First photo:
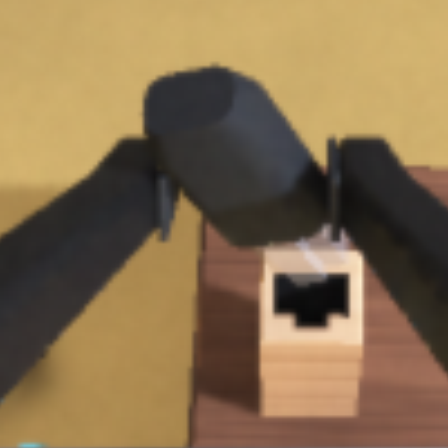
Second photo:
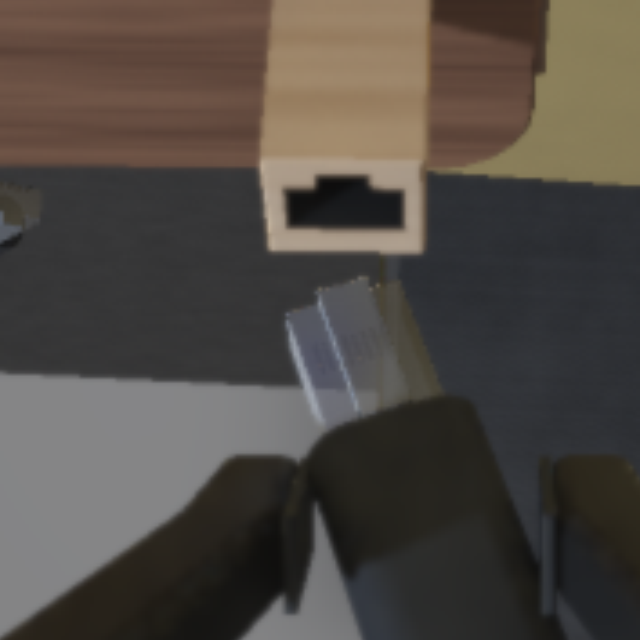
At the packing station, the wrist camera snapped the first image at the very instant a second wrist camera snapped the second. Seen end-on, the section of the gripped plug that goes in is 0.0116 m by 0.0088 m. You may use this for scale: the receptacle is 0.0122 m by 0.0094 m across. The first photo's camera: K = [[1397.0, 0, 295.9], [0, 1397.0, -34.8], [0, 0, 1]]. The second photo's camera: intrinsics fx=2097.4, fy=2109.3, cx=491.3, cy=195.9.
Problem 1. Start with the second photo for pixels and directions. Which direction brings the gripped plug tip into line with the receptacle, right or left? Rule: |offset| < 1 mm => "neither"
neither
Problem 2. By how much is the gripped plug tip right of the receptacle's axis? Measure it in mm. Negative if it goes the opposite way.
0
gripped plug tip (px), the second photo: (344, 313)
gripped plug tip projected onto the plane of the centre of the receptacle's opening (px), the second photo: (348, 225)
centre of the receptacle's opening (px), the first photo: (311, 294)
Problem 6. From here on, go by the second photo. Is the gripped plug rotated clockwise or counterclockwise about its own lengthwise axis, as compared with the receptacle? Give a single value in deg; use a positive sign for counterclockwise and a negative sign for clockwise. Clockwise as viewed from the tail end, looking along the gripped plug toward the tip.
1
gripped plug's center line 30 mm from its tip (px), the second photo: (440, 575)
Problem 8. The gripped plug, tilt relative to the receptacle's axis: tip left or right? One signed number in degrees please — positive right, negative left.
-19
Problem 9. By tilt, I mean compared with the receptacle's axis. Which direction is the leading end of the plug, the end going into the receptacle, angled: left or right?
left
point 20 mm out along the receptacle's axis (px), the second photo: (336, 379)
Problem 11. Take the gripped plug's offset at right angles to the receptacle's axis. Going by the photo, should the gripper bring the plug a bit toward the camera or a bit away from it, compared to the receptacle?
A bit toward the camera, 3 mm.
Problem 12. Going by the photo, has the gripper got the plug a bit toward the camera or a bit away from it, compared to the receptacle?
A bit away from the camera, 3 mm.
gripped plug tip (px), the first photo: (310, 249)
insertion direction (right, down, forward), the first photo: [0.00, 0.58, 0.82]
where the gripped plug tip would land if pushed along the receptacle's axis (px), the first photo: (309, 277)
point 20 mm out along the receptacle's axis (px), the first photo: (312, 241)
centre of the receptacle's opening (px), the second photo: (344, 209)
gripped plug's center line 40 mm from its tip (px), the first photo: (211, 128)
